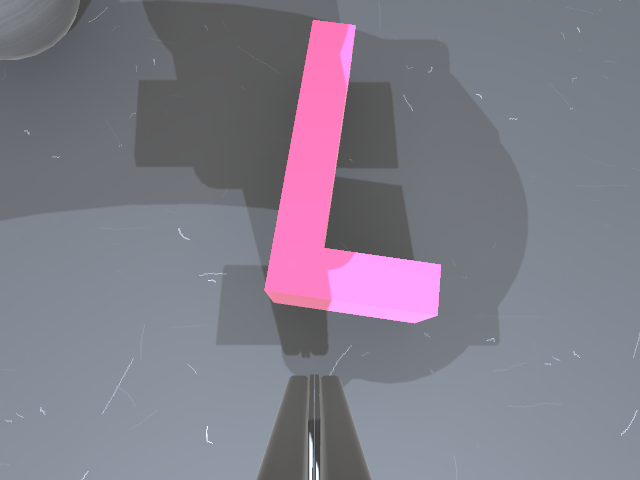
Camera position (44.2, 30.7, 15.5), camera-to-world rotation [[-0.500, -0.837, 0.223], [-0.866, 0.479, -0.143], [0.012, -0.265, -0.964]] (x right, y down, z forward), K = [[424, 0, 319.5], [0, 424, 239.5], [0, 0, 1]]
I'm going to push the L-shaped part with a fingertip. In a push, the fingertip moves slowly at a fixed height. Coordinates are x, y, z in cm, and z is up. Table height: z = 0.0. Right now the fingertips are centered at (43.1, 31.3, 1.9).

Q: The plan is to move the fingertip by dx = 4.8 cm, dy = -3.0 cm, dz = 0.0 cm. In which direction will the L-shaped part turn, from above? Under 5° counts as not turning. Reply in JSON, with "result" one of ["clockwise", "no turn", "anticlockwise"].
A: {"result": "no turn"}

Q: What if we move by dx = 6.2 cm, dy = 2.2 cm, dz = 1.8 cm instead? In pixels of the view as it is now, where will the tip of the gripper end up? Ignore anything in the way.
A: (141, 247)

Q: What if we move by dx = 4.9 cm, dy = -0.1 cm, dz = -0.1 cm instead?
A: (242, 261)
